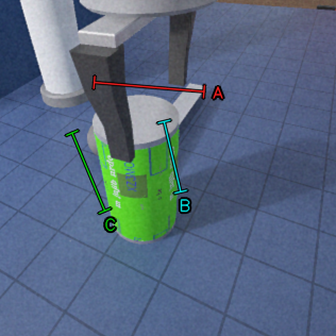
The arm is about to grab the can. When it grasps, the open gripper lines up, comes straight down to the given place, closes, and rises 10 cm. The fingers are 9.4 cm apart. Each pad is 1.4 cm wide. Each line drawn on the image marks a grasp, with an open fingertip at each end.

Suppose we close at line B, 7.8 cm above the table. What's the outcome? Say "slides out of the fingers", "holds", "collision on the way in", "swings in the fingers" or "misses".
slides out of the fingers
